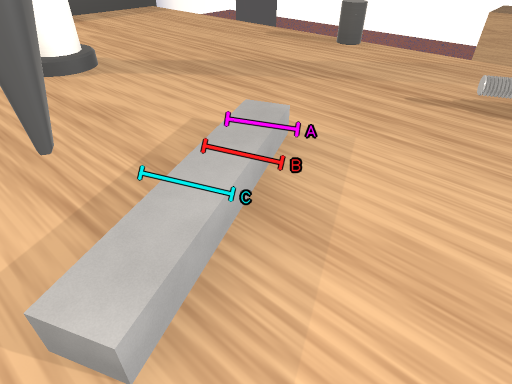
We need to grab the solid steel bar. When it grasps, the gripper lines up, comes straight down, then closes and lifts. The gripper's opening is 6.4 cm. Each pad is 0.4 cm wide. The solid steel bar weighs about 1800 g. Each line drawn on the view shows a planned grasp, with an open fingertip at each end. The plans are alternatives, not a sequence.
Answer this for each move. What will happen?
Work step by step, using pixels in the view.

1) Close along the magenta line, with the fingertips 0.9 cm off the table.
Open fingertips: (227, 118) and (297, 129)
Way in: clear.
The fingers overlap it by 1.7 cm from their tips.
Width at the pads: 3.9 cm
Once gripped, the pads press on it head-on.
Weight: about 1800 g
Center of mass: (211, 185), 10.4 cm horizontally from the middle of where it's gripped
That's more twist than the pads can resist.
Answer: It swings in the fingers, since they grip too far from its center of mass.

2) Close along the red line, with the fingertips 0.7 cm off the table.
Open fingertips: (204, 145) and (281, 162)
Way in: clear.
The fingers overlap it by 1.9 cm from their tips.
Width at the pads: 3.9 cm
Once gripped, the pads press on it head-on.
Weight: about 1800 g
Center of mass: (211, 185), 5.3 cm horizontally from the middle of where it's gripped
That's more twist than the pads can resist.
Answer: It swings in the fingers, since they grip too far from its center of mass.
